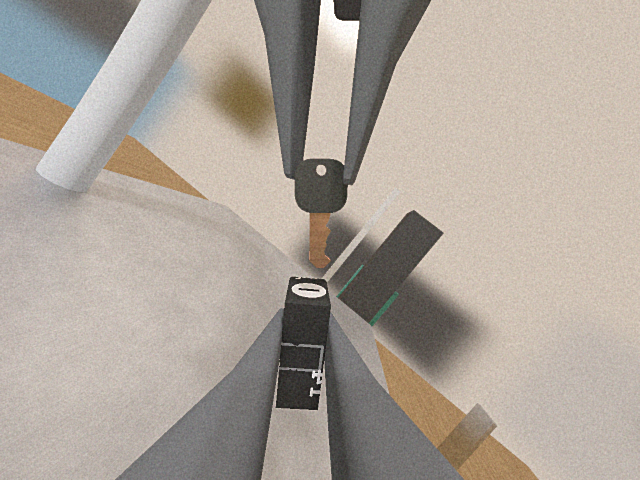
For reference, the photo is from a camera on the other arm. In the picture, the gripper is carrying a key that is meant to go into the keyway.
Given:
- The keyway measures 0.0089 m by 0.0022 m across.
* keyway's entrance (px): (309, 289)
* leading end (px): (320, 267)
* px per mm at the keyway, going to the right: 2.4
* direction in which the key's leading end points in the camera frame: [-0.01, 0.98, 0.22]
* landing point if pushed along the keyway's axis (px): (317, 293)
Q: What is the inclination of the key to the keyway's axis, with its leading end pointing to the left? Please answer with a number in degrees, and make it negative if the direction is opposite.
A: -5.5
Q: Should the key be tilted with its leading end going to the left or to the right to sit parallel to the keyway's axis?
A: left
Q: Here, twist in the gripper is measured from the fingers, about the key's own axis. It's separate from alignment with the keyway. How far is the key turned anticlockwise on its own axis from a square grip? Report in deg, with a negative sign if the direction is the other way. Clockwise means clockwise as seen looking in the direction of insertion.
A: +20.3
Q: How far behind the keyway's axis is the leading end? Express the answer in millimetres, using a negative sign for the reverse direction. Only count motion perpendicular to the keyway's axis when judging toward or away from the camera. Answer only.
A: -2.5
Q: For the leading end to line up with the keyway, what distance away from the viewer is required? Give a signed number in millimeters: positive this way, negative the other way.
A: +2.5
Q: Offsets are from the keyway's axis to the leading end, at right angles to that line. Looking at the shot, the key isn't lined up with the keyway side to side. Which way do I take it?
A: Left
